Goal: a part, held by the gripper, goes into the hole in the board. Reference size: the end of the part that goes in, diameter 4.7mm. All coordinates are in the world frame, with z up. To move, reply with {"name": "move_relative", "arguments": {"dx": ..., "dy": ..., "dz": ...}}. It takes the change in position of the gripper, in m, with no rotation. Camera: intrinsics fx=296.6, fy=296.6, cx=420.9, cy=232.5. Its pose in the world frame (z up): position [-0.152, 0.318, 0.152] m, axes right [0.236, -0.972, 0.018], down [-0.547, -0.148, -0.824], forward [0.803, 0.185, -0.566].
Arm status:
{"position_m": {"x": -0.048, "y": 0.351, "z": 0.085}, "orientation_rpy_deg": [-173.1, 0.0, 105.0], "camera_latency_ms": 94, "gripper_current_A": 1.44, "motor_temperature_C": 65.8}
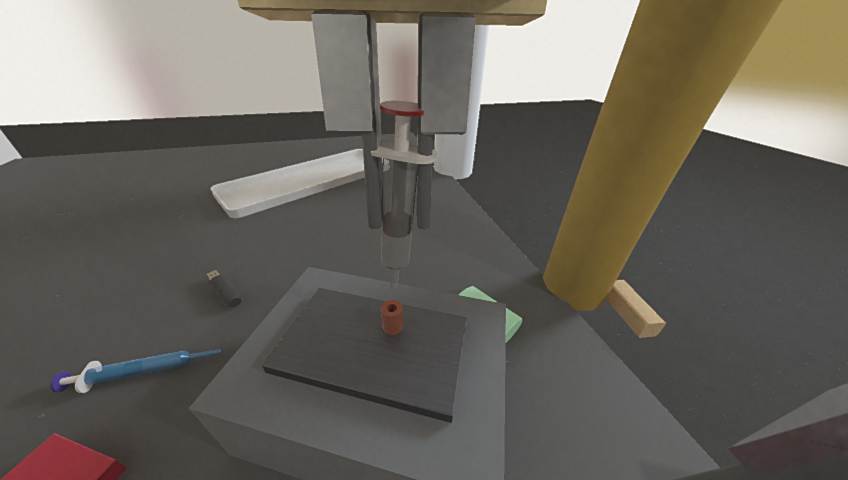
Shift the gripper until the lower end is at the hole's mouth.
{"name": "move_relative", "arguments": {"dx": 0.001, "dy": 0.002, "dz": -0.017}}
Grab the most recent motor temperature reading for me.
65.8 C
